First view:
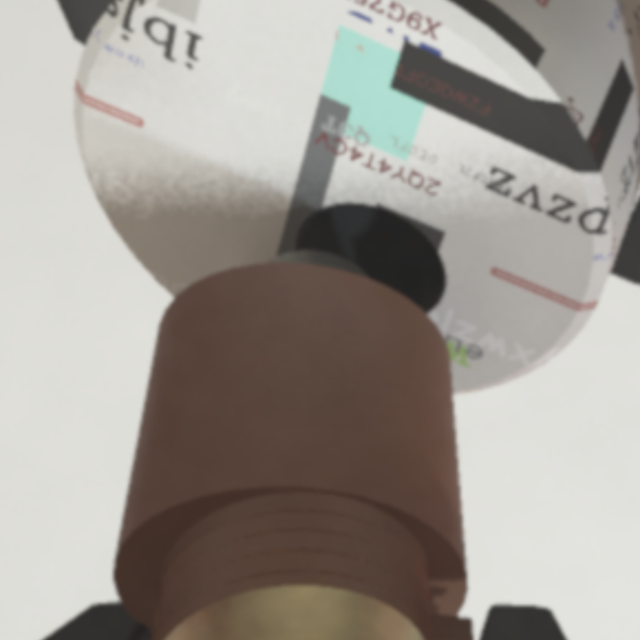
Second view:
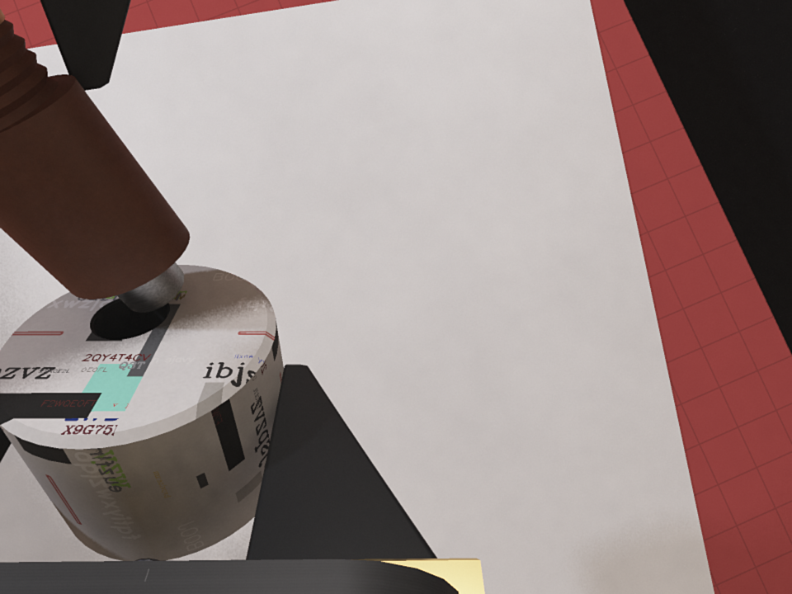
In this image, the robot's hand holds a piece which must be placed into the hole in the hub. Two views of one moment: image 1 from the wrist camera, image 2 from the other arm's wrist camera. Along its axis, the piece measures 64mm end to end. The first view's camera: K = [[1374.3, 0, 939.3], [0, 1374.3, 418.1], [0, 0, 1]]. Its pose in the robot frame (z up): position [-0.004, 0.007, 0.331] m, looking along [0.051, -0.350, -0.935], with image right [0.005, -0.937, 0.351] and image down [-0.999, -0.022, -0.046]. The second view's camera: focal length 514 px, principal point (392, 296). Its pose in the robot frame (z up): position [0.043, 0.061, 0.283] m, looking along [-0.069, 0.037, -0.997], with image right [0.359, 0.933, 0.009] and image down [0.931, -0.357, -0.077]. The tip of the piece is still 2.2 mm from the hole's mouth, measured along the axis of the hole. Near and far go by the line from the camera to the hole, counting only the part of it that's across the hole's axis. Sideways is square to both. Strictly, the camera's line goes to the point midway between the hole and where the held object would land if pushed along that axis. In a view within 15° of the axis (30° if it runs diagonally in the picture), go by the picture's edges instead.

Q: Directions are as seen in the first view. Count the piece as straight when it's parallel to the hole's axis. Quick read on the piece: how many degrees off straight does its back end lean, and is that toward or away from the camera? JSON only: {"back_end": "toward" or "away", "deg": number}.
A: {"back_end": "toward", "deg": 13}

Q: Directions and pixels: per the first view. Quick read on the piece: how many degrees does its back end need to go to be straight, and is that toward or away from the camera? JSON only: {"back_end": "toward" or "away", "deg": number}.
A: {"back_end": "away", "deg": 13}

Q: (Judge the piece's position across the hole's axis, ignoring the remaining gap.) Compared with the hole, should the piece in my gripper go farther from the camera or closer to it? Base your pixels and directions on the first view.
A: It should go closer to the camera.

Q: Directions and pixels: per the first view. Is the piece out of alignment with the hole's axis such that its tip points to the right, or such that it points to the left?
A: left

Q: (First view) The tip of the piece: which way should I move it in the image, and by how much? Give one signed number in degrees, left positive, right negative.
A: -14°
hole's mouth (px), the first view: (371, 264)
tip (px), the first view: (313, 301)
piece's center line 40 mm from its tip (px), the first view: (300, 562)
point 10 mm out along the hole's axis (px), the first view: (338, 322)
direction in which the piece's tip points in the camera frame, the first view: [-0.30, -0.62, 0.72]
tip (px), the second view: (157, 290)
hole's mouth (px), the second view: (130, 315)
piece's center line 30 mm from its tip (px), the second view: (56, 177)
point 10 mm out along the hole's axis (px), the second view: (116, 276)
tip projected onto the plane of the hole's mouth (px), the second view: (160, 298)
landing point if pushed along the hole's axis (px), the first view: (320, 288)

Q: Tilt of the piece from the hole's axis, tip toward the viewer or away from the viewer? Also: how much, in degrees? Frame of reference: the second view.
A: away, 1°

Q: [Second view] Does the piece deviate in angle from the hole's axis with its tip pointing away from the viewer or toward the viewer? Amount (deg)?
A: away, 1°

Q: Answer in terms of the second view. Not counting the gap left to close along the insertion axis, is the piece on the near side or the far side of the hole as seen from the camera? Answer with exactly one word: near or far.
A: far
